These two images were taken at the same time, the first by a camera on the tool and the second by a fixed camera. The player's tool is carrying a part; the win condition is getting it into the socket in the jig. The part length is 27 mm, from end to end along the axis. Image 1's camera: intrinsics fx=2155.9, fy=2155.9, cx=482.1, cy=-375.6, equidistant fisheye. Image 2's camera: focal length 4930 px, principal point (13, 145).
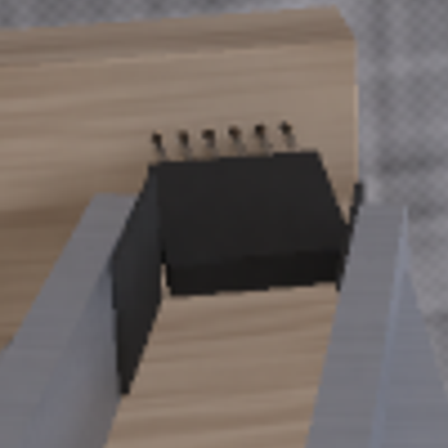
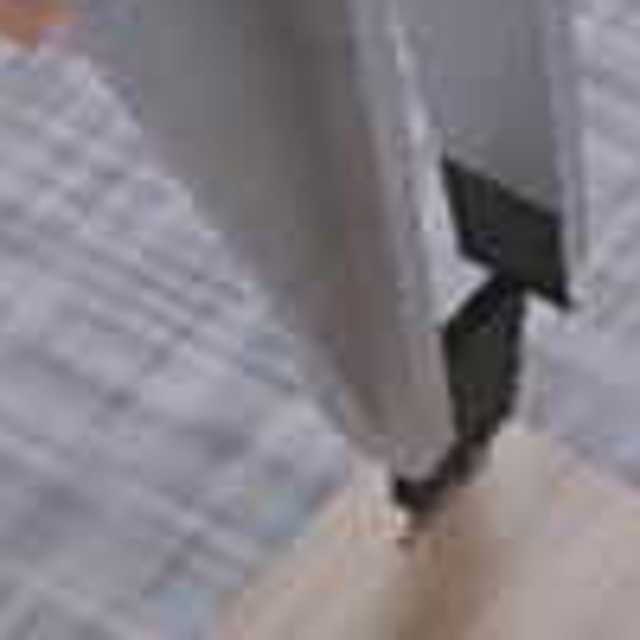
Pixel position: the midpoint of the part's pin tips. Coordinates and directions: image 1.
(224, 142)
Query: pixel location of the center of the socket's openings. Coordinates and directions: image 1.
(221, 134)
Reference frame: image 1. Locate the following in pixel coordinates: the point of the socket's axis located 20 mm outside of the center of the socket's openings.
(255, 220)
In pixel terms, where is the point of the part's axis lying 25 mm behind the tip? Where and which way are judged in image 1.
(259, 263)
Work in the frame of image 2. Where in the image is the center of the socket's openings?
(439, 504)
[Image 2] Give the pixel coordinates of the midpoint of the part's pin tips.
(447, 503)
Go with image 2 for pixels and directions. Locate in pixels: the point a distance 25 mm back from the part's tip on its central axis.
(465, 335)
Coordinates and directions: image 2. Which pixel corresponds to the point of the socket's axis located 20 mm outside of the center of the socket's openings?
(450, 363)
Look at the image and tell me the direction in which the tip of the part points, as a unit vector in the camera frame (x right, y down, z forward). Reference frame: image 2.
[0.00, 0.68, 0.73]
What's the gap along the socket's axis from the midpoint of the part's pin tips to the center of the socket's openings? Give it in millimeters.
0 mm
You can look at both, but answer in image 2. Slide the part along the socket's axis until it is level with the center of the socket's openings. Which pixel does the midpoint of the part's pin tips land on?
(447, 506)
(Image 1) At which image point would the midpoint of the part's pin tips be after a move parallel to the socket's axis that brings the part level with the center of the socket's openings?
(223, 140)
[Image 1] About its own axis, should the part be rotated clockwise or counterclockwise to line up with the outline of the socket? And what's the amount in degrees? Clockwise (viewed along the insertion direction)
0°
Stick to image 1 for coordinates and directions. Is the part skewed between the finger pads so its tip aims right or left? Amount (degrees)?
Left, 15°
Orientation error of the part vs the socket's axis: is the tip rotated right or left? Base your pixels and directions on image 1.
Right
